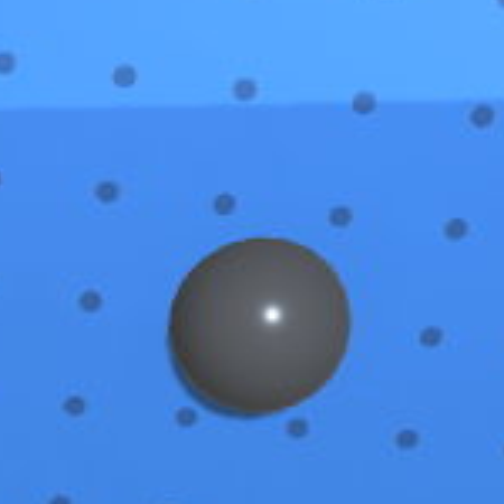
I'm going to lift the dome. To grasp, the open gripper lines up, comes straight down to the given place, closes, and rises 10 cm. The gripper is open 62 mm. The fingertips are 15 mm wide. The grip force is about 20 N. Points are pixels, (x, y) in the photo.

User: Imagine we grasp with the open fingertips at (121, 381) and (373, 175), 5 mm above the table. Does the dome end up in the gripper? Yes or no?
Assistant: Yes
